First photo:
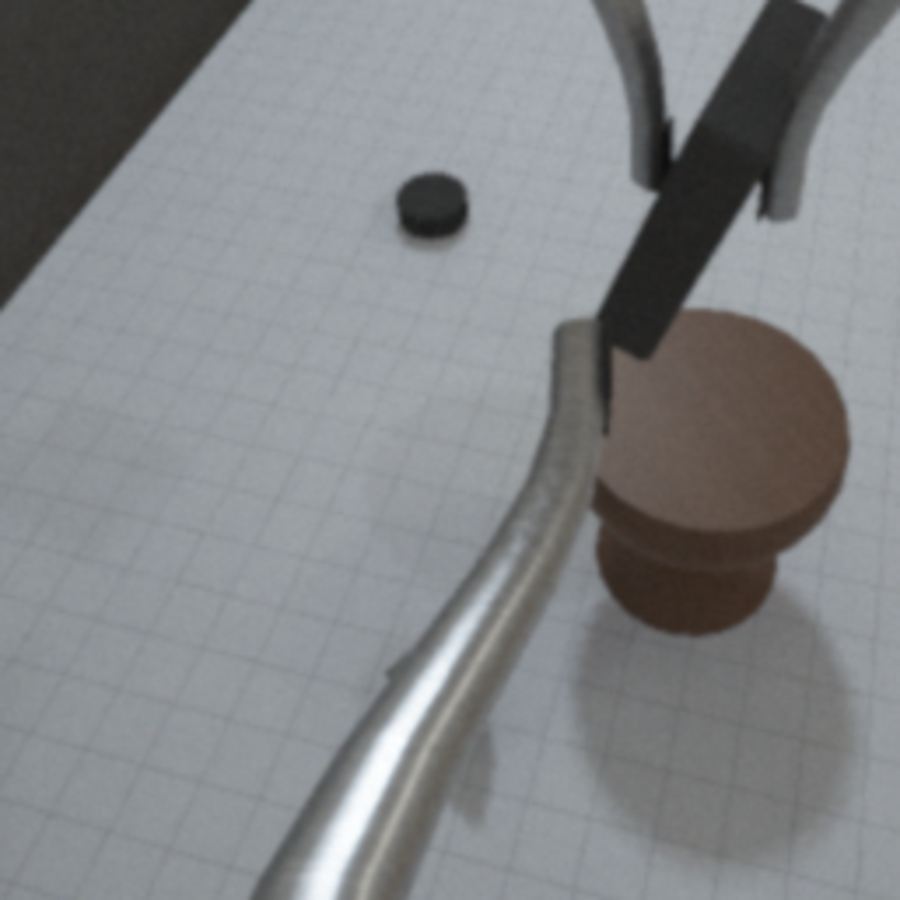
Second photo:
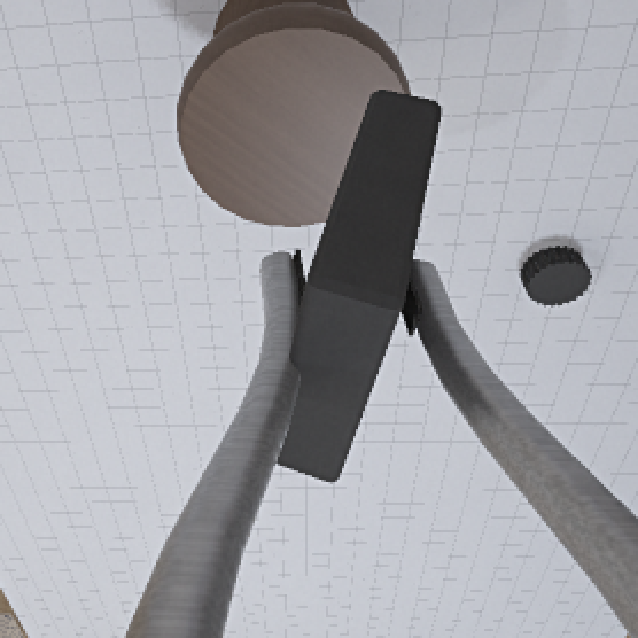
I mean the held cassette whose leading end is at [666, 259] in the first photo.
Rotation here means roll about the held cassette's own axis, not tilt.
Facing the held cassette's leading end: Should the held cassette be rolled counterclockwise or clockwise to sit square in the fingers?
counterclockwise

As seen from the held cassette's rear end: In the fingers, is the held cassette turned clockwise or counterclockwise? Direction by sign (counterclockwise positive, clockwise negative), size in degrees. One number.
+18.7

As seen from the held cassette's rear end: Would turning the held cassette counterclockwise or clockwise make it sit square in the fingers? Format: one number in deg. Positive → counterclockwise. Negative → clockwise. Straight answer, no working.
-18.7

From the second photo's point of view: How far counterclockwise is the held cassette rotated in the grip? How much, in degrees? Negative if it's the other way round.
-18.7
